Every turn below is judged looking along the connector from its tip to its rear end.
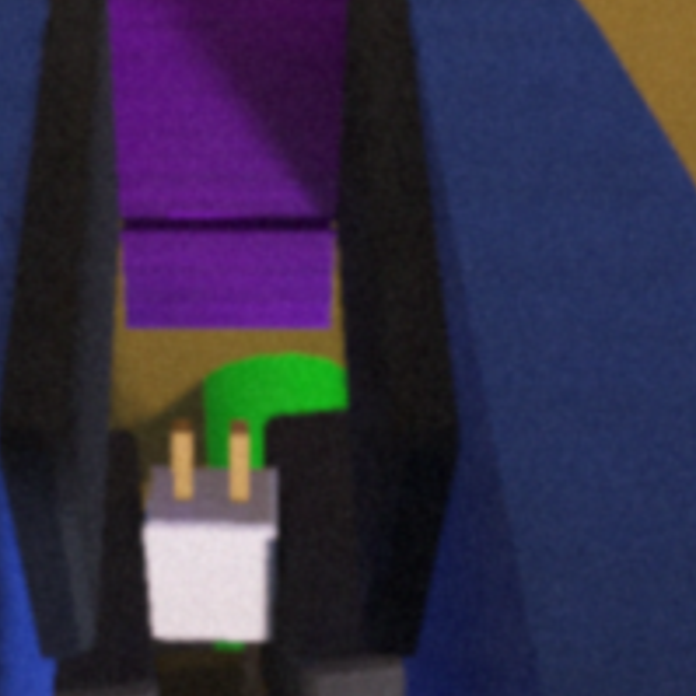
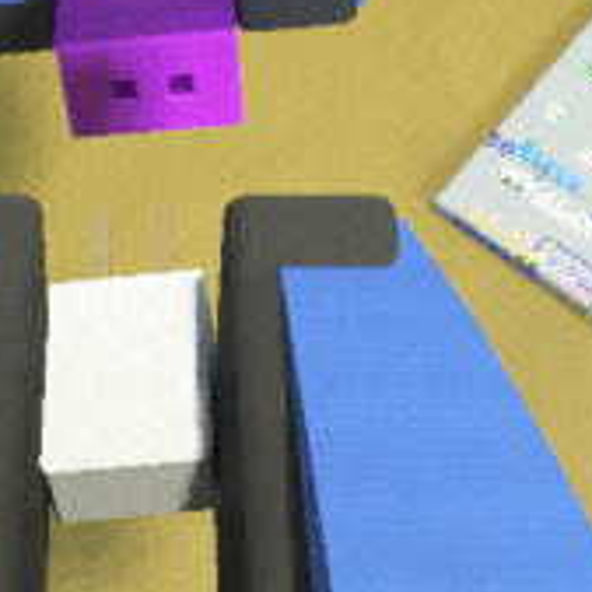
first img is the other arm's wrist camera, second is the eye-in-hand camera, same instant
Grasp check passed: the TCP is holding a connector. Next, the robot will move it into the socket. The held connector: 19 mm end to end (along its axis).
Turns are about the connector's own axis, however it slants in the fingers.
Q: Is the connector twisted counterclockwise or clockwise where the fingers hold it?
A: clockwise
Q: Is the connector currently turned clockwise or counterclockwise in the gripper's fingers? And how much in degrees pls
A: 8° clockwise
